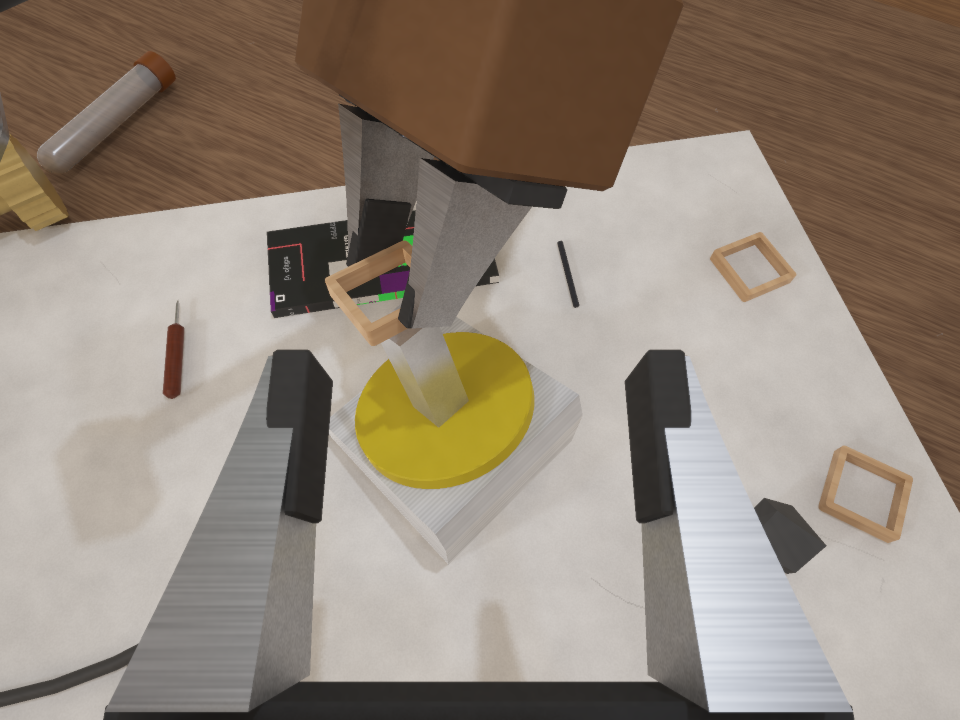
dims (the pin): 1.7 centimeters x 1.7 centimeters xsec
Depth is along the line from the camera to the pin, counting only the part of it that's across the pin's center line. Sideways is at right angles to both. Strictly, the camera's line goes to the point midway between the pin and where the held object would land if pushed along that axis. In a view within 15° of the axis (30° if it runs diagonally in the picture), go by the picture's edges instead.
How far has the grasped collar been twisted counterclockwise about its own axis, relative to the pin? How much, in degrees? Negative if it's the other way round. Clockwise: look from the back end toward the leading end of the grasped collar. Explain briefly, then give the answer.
Across its leading end, its midline runs from (349, 319) to (431, 277)
Matched to the pin, that would run from (353, 323) to (427, 274)
So it's rolled about 8° clockwise
Answer: -8
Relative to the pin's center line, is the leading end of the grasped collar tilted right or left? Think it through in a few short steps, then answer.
Leading end at (391, 298)
10 mm back along its center line: (386, 276)
If it were straight, that would be at (381, 276)
The difference has a component of 3.9 px right
At about 3.04 px/mm, that's 3.9 / 3.04 = 1.3 mm
Its back end leans asin(1.3 / 10) = 7° that way, so its leading end points left
Answer: left
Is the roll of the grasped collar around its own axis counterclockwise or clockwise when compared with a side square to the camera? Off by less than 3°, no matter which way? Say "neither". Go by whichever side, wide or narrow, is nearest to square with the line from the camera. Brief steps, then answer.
Across its leading end, its midline runs from (349, 319) to (431, 277)
Square to the camera, that would run from (344, 309) to (437, 286)
So it's rolled about 19° counterclockwise
Answer: counterclockwise
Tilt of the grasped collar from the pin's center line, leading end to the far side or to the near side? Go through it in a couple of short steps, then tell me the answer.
If it were straight, the grasped collar would be seen about 51° from end-on
It's seen about 48° from end-on
Its back end leans 51 - 48 = 3° to the near side, so its leading end points to the far side
Answer: far side
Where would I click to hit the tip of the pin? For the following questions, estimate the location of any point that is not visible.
(403, 321)
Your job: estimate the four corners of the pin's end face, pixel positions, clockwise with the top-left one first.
(372, 326), (407, 298), (435, 317), (399, 346)
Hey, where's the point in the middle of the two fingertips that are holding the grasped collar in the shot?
(396, 294)
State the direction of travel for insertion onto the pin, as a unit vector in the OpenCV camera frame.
[0.22, 0.65, 0.72]
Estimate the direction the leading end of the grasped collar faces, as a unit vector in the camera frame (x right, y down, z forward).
[0.08, 0.66, 0.75]
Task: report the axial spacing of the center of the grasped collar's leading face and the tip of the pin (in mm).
13.7 mm
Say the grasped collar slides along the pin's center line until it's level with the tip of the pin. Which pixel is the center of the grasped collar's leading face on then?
(404, 325)
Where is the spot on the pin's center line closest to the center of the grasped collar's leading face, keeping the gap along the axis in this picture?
(391, 294)
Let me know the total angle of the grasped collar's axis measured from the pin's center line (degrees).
8°
